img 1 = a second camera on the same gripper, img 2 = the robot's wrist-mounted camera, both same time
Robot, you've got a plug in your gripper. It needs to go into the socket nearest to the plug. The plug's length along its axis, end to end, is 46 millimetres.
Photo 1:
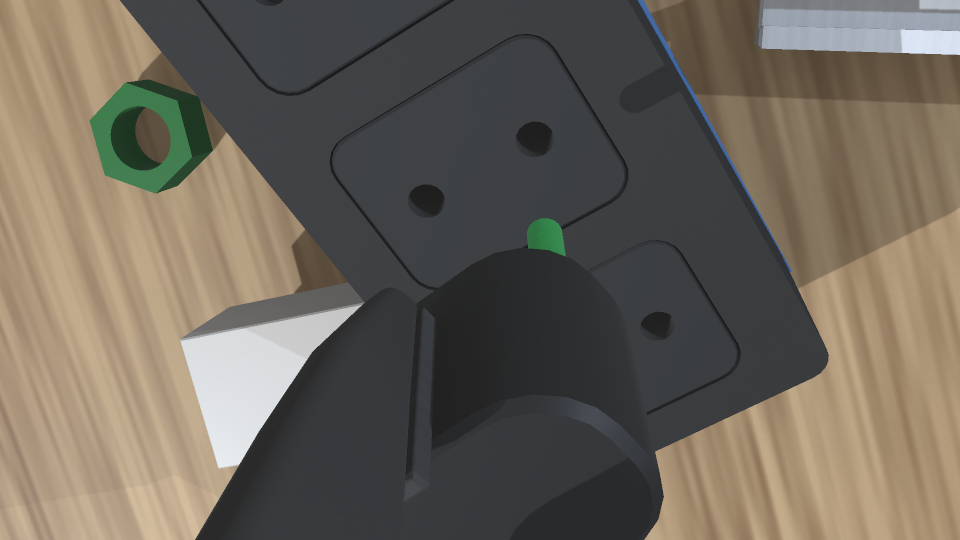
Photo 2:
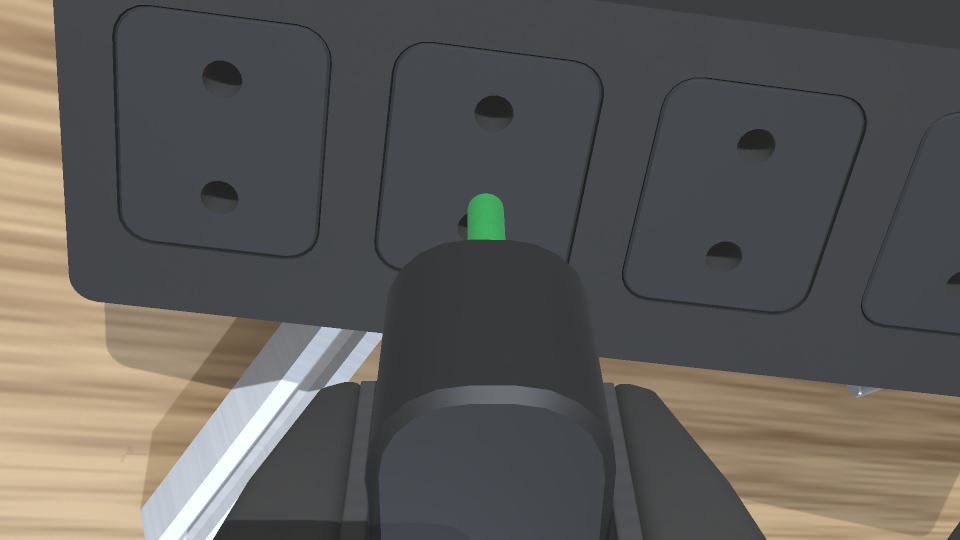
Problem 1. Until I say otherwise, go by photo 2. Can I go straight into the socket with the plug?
Not yet. Twist the plug 7° clockwise, as seen from its back end. Then slide it straight in.
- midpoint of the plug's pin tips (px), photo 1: (484,273)
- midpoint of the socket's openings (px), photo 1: (479,170)
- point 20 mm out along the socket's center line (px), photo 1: (481,236)
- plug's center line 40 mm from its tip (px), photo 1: (489,490)
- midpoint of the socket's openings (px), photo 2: (484,172)
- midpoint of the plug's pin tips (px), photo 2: (484,274)
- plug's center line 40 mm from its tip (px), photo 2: (489,491)
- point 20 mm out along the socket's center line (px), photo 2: (486,238)
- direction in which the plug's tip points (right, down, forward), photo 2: [-0.01, -0.51, 0.86]
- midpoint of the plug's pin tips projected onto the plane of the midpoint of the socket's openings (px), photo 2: (481,172)
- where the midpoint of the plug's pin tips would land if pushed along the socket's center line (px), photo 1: (482,172)

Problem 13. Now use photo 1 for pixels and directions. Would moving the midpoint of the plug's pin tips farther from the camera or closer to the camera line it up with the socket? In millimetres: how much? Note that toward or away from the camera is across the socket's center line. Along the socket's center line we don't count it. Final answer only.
0 mm
